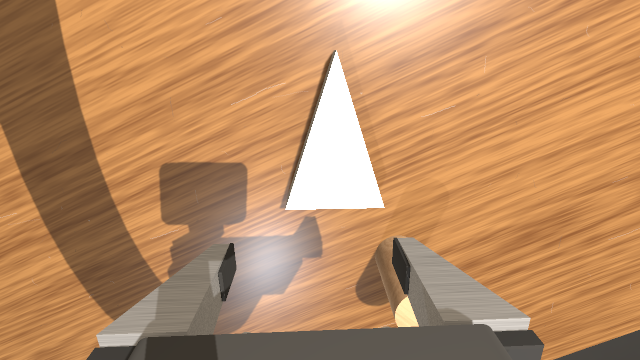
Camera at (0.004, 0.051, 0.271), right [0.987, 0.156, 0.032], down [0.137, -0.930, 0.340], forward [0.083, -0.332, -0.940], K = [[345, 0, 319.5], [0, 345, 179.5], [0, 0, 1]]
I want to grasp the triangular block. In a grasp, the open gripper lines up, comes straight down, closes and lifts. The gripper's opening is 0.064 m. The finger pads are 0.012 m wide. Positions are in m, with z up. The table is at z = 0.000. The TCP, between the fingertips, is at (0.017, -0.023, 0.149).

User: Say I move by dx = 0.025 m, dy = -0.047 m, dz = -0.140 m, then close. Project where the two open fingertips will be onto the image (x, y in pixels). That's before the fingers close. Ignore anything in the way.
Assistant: (294, 216) and (370, 214)

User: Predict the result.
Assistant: The fingers miss it, and close on air.

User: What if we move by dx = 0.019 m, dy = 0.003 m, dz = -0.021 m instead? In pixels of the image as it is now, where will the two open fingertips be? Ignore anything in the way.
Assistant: (285, 230) and (421, 225)

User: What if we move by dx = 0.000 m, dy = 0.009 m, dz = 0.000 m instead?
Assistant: (236, 237) and (397, 231)
